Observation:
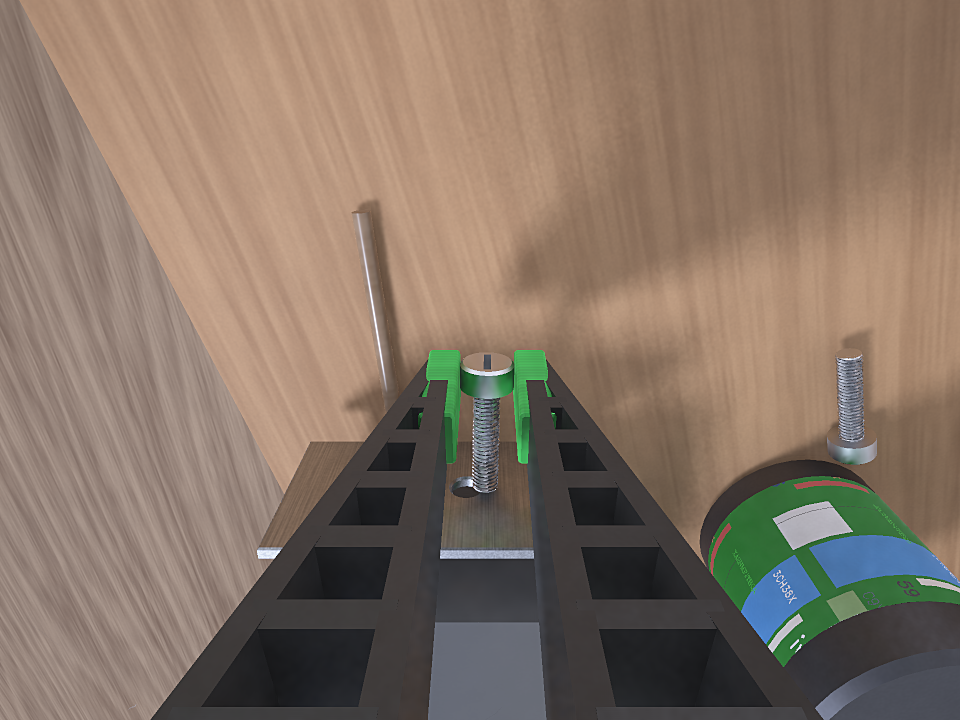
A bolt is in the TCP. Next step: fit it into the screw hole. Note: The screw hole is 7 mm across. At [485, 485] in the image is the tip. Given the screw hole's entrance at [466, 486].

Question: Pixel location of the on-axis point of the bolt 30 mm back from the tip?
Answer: [487, 366]
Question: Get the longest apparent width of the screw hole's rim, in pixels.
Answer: 30 px
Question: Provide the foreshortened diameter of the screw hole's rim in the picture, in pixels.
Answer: 19 px
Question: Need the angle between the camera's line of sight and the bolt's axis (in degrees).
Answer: 55°
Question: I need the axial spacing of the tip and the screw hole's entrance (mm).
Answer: 0 mm
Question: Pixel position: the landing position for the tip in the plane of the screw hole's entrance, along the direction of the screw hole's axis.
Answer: [485, 486]
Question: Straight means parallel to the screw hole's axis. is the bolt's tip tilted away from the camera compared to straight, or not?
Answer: no
